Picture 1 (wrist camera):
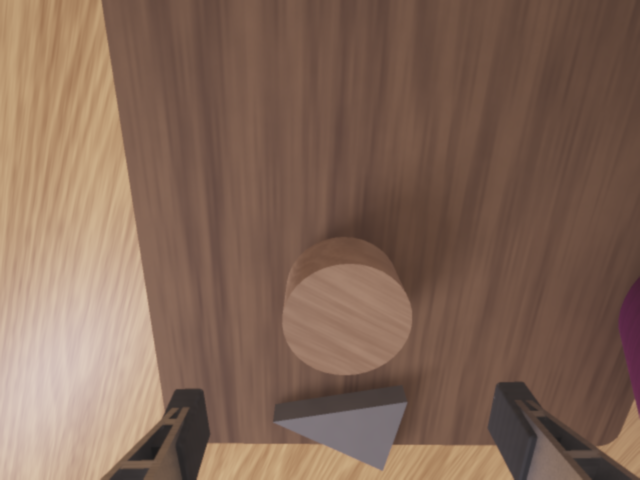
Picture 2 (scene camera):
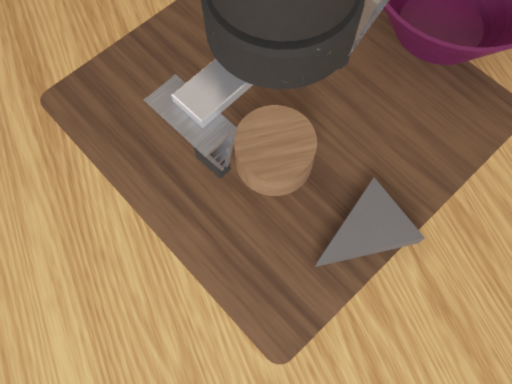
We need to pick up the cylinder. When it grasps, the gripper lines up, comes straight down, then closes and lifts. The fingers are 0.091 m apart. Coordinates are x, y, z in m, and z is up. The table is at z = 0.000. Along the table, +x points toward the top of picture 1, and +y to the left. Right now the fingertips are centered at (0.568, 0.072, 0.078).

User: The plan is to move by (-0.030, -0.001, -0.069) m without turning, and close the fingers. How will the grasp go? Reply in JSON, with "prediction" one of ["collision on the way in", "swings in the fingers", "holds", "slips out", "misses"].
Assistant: {"prediction": "slips out"}

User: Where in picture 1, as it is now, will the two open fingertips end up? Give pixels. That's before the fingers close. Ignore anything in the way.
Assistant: (249, 351) and (424, 348)

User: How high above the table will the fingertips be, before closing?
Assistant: 0.009 m
